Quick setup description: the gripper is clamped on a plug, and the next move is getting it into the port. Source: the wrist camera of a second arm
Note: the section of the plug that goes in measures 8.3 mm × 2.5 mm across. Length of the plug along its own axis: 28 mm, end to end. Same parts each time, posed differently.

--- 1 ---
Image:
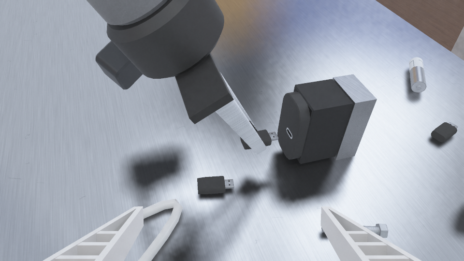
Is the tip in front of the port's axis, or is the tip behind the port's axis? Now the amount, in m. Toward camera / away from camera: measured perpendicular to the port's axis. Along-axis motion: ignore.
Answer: 0.0000 m

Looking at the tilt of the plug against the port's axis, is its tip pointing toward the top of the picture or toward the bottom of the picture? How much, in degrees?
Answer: 0 deg

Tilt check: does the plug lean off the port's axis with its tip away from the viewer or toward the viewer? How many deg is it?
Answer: 0 deg
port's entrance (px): (289, 133)
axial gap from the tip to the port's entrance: 0.0108 m

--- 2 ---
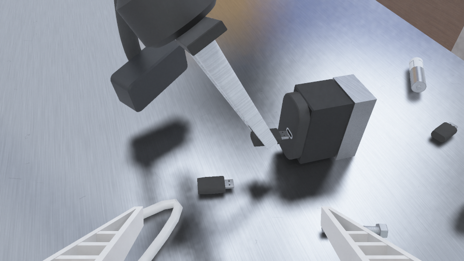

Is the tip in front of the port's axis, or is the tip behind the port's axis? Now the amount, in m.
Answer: 0.0047 m in front

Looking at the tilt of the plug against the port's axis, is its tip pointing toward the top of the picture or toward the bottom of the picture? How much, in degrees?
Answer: 4 deg down

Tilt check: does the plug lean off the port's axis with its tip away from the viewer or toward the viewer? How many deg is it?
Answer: 2 deg toward
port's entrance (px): (289, 133)
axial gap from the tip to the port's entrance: 0.0040 m

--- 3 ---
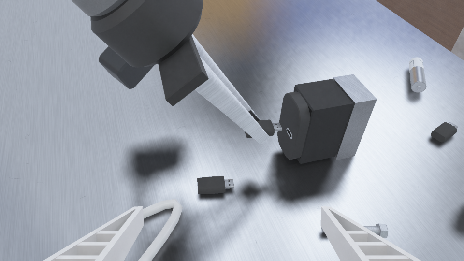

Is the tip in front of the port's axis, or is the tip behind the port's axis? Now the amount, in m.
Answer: 0.0059 m in front

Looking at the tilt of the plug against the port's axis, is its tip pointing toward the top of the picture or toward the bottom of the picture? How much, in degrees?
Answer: 4 deg down

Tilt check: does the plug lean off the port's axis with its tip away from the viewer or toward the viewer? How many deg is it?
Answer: 4 deg toward
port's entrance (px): (289, 133)
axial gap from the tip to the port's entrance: 0.0084 m

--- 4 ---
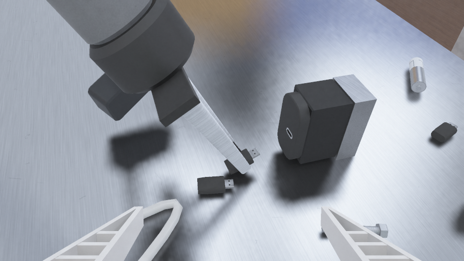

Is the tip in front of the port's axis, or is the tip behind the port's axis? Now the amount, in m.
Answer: 0.0098 m behind

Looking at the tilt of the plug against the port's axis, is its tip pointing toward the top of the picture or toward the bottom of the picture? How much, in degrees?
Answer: 18 deg up

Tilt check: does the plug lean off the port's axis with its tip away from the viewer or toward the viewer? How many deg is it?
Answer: 13 deg toward
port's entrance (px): (289, 133)
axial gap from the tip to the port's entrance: 0.0252 m

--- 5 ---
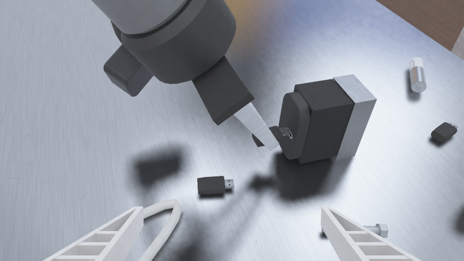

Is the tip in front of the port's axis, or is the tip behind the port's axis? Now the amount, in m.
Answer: 0.0019 m behind

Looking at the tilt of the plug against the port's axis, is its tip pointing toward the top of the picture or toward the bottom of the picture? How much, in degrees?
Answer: 4 deg up

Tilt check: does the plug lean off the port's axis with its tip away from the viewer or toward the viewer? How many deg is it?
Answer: 1 deg away
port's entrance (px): (289, 133)
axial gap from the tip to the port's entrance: 0.0004 m

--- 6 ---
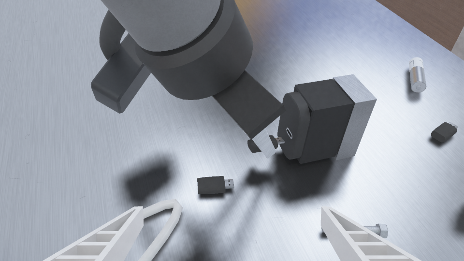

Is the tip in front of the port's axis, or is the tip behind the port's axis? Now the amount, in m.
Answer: 0.0076 m behind

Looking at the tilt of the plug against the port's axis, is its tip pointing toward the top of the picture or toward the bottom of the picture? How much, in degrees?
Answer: 0 deg

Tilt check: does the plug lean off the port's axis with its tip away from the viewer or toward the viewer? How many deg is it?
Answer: 0 deg
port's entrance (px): (289, 133)
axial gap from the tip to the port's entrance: 0.0036 m

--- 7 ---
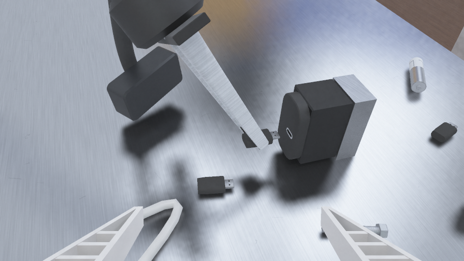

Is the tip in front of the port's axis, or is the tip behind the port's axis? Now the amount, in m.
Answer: 0.0016 m behind

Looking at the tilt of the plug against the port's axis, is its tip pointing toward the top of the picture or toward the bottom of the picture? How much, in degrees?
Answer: 0 deg

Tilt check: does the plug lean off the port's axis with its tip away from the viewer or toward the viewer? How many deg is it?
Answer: 0 deg
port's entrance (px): (289, 133)
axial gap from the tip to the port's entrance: 0.0089 m

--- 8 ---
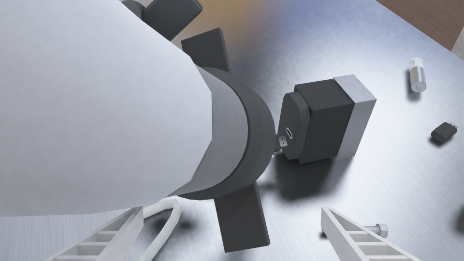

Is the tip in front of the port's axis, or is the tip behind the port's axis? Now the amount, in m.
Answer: 0.0006 m in front

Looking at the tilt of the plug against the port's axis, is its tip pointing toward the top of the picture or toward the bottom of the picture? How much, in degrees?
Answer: 1 deg down

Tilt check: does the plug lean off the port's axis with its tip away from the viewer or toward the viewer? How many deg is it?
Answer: 2 deg away
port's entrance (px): (289, 133)
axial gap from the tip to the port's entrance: 0.0044 m
